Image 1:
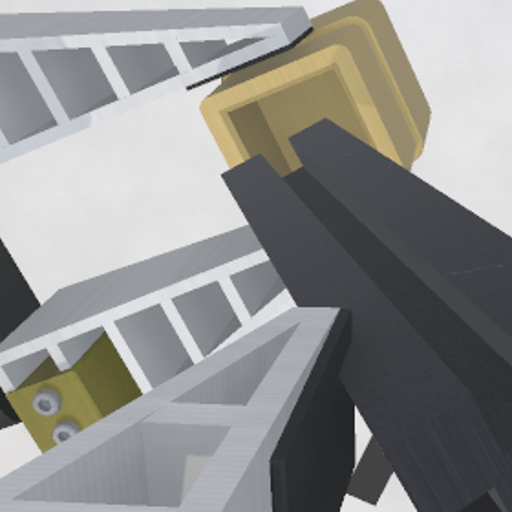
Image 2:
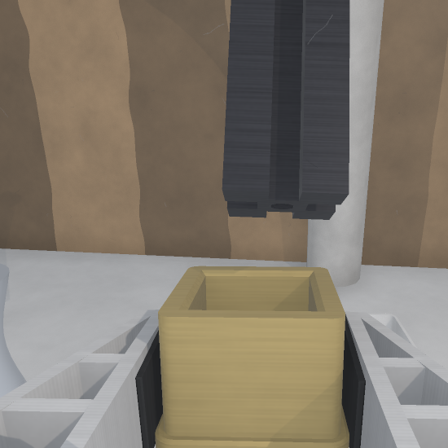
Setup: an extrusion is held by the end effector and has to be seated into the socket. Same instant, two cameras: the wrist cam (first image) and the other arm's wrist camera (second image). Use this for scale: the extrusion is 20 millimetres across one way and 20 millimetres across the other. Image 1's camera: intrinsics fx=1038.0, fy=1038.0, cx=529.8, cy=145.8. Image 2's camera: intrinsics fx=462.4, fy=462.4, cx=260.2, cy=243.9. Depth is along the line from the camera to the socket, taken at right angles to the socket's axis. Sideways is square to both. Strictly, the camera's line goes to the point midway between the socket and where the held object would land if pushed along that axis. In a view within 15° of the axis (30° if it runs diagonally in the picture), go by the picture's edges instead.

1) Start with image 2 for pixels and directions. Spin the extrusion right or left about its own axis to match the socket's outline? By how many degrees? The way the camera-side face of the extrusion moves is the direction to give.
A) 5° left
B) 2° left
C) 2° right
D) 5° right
B
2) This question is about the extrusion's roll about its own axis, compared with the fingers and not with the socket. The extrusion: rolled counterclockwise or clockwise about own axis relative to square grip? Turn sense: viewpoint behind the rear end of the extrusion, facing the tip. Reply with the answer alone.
Counterclockwise
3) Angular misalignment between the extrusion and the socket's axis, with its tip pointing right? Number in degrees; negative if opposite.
-2
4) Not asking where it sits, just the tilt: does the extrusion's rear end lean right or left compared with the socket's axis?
Right
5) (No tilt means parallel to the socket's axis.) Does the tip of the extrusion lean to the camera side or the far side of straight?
It leans to the camera side, by 21°.
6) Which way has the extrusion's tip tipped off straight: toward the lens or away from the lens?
Toward the lens, by 21°.
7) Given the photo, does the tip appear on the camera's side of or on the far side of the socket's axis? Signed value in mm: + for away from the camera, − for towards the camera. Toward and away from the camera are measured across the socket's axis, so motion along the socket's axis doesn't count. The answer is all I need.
0
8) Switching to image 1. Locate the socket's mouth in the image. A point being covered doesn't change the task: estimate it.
[305, 144]
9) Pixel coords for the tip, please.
[301, 195]
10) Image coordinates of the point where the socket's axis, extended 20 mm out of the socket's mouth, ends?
[284, 178]
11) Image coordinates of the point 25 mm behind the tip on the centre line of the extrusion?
[330, 227]
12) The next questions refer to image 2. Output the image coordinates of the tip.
[282, 206]
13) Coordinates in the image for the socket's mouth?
[254, 287]
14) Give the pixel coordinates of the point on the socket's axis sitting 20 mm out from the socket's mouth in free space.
[254, 179]
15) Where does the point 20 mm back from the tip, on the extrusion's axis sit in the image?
[284, 101]
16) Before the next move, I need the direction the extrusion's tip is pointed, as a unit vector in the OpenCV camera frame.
[-0.03, 0.99, -0.15]
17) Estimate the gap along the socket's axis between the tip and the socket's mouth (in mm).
15
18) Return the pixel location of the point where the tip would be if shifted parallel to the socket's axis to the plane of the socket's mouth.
[281, 288]
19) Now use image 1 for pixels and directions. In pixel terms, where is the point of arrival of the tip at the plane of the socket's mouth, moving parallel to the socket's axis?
[316, 168]
